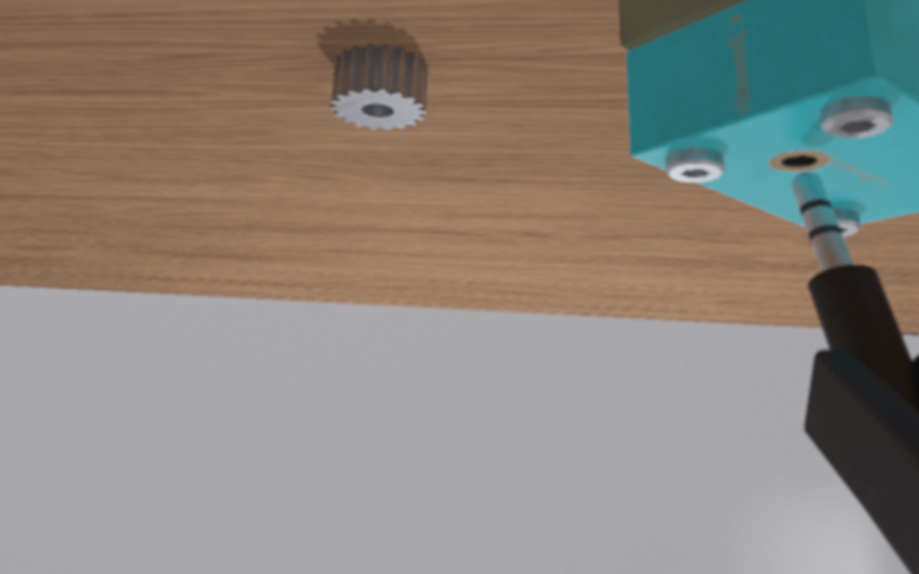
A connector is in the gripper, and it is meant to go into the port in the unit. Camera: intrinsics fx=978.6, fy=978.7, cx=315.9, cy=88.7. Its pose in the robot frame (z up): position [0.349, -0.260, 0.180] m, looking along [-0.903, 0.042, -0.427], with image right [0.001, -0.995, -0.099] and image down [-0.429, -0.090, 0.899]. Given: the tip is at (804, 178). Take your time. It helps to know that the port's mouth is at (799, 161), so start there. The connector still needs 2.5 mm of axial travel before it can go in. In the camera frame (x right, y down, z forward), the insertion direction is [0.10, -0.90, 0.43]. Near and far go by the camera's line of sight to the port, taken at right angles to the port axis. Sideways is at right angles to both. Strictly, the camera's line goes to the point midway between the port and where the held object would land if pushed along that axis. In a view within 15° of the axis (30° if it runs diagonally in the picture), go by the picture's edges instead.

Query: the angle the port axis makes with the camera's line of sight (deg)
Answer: 68°

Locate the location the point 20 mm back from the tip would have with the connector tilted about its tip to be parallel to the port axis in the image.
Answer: (824, 343)

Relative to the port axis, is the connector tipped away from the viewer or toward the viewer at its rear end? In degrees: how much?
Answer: toward, 11°

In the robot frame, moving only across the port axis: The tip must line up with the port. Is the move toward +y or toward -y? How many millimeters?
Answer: 0.0 mm

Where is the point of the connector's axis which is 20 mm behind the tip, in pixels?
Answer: (860, 329)

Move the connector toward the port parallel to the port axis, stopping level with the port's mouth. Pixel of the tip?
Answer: (801, 159)

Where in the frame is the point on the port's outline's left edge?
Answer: (780, 162)

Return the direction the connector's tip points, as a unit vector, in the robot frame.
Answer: [-0.25, 0.08, -0.96]

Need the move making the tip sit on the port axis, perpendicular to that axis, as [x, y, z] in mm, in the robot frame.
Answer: [-0.7, 0.0, 0.0]

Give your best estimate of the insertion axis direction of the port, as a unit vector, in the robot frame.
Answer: [0.00, 0.00, -1.00]

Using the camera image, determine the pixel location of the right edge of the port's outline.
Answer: (818, 159)

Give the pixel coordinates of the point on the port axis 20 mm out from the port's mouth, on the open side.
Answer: (818, 322)
